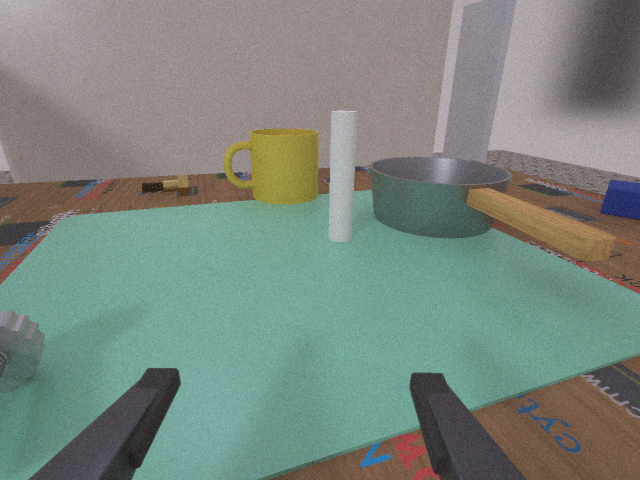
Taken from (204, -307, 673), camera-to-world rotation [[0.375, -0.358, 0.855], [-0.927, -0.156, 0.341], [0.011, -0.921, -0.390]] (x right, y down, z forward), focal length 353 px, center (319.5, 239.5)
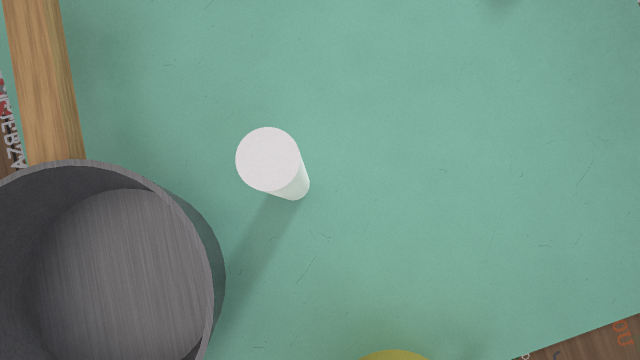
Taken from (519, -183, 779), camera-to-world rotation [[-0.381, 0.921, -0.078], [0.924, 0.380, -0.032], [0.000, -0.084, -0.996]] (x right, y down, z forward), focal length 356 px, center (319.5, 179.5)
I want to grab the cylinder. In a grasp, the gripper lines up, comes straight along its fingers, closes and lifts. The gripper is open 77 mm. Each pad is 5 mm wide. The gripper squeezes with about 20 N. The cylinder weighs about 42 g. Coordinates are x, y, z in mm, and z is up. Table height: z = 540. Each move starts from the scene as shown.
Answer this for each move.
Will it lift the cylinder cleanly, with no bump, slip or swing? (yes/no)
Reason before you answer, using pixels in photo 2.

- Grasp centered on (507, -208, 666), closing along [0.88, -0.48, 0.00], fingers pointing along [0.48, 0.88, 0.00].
Open fingertips: (166, 218) and (354, 71)
Their height above the table: 126 mm
Way in: clear.
Between the pads: nothing. They close 7 mm to the side of it.
Answer: no

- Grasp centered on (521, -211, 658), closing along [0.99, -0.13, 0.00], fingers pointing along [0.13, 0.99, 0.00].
Open fingertips: (183, 281) and (298, 86)
Their height above the table: 118 mm
Way in: clear.
The fingers overlap it by 8 mm from their tips.
They meet a corner or a slope.
That's too steep for friction to hold.
Answer: no

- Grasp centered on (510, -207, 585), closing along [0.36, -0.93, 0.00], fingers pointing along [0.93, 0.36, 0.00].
Open fingertips: (215, 175) and (355, 177)
Their height above the table: 45 mm
Way in: clear.
The fingers overlap it by 11 mm from their tips.
Width at the pads: 21 mm
Once gripped, the pads press on it about 5° from head-on.
Weight: about 42 g
Center of mass: (284, 175)
The pads can hold that.
Answer: yes

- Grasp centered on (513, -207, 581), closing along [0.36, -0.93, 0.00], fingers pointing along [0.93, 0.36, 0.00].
Open fingertips: (215, 182) and (352, 184)
Their height above the table: 41 mm
Way in: clear.
The fingers overlap it by 14 mm from their tips.
Width at the pads: 21 mm
Once gripped, the pads press on it head-on.
Weight: about 42 g
Center of mass: (284, 175)
The pads can hold that.
Answer: yes
